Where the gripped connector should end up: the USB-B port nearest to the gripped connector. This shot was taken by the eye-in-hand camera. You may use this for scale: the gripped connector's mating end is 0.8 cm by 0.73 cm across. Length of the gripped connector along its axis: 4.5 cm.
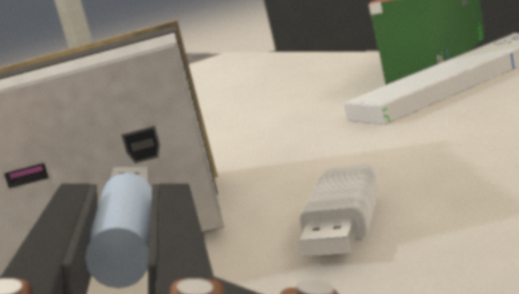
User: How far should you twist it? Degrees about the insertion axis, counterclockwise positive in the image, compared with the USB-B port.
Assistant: +15
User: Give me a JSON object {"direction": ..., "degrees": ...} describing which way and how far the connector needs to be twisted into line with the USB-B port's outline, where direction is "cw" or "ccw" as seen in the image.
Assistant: {"direction": "ccw", "degrees": 15}
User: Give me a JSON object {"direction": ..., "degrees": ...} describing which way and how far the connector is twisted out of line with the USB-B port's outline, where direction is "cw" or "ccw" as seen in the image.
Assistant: {"direction": "cw", "degrees": 15}
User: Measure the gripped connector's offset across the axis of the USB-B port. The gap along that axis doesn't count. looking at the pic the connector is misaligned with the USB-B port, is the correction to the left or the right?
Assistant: to the right
